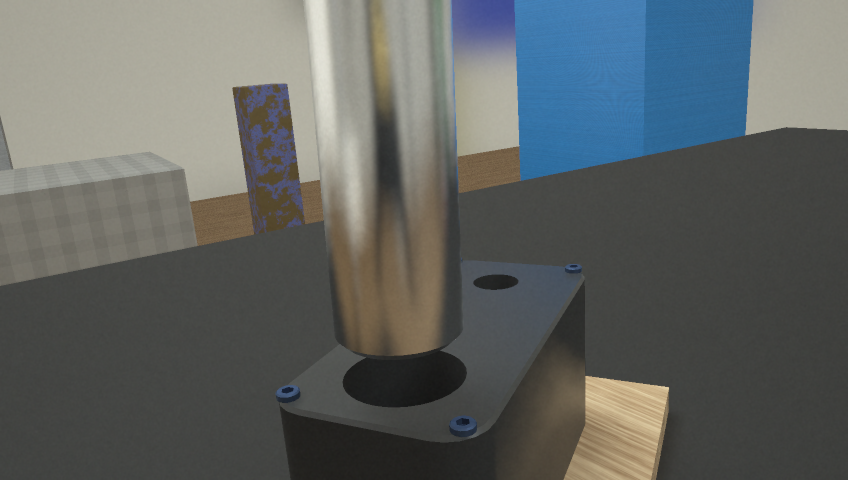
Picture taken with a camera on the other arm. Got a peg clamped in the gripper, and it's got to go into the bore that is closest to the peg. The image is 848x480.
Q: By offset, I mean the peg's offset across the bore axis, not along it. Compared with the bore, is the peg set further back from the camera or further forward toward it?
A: Further forward
